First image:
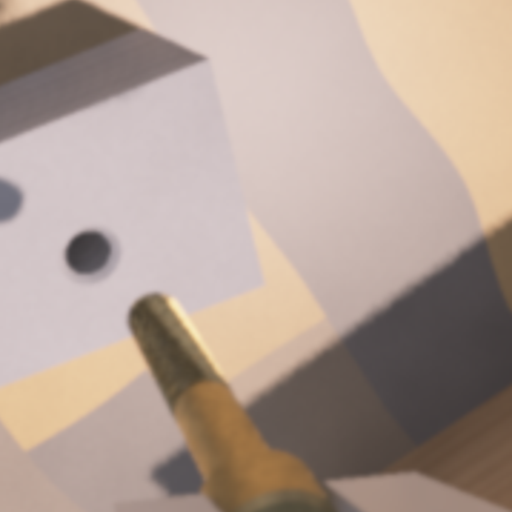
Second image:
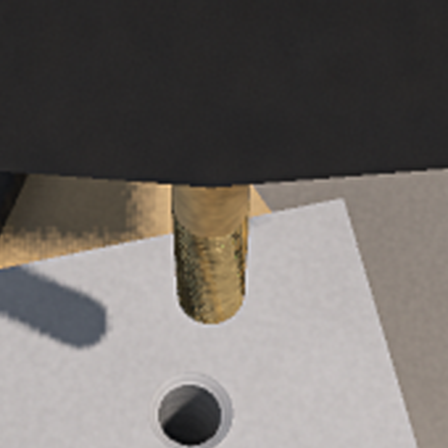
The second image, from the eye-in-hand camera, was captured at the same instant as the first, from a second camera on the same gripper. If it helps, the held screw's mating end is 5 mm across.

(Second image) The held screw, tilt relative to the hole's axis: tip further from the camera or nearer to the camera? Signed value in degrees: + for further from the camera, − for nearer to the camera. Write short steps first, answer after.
If it were straight, the held screw would be seen about 20° from end-on
It's seen about 19° from end-on
Its tail end leans 20 - 19 = 1° nearer to the camera, so its tip points further from the camera
So: +1
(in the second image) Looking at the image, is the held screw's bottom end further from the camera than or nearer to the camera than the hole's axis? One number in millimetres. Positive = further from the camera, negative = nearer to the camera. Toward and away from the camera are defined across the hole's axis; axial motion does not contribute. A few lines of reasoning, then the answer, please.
The second image: tip at (210, 293), hole at (190, 412)
The first image: tip at (152, 315), hole at (89, 255)
Let g be the gap along the axis, d the offset away from the second image's camera, and s the offset to the right in the second image
s ≈ -0.9 mm
In the second image it looks 8.7 mm out along the axis: 0.28 g + 0.96 d + 0.01 s = 8.7
In the first image it looks 7.9 mm out along the axis: 0.44 g - 0.63 d + 0.64 s = 7.9
Solving: g = 22.8 mm, d = 2.4 mm
So: +2.4
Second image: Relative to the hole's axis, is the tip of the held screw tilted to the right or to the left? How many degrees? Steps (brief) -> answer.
Tip at (210, 293)
10 mm back along its center line: (210, 243)
If it were straight, that would be at (223, 243)
The difference has a component of 12.2 px to the left
At about 14.98 px/mm, that's 12.2 / 14.98 = 0.8 mm
Its tail end leans asin(0.8 / 10) = 5° that way, so its tip points to the right
So: 5° right
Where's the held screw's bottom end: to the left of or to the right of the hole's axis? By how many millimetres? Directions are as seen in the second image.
0.9 mm left
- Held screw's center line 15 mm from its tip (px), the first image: (197, 395)
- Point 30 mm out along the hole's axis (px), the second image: (223, 293)
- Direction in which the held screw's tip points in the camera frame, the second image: [0.00, 0.30, 0.95]
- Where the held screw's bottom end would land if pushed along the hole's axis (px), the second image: (188, 382)
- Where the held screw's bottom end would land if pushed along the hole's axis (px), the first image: (87, 233)
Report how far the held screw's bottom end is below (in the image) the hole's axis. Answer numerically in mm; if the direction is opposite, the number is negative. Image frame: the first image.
-2.6
